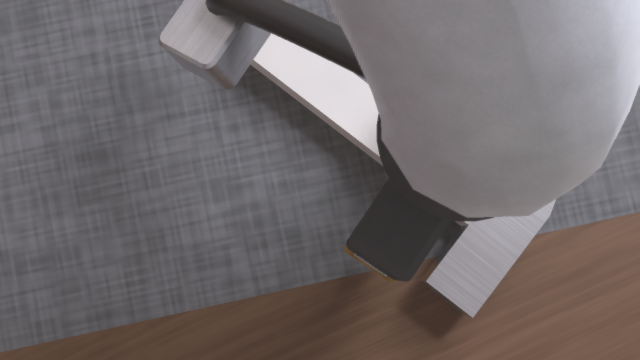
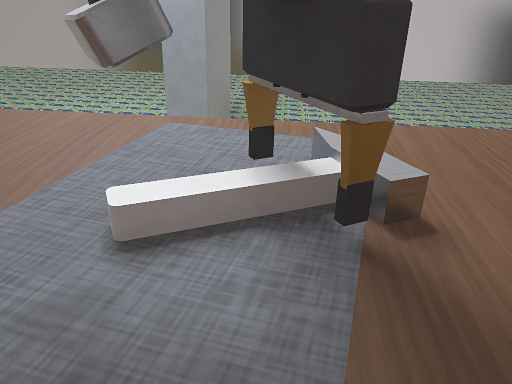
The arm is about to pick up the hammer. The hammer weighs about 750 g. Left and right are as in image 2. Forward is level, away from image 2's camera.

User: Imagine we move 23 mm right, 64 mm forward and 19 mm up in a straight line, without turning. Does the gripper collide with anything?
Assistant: Yes.
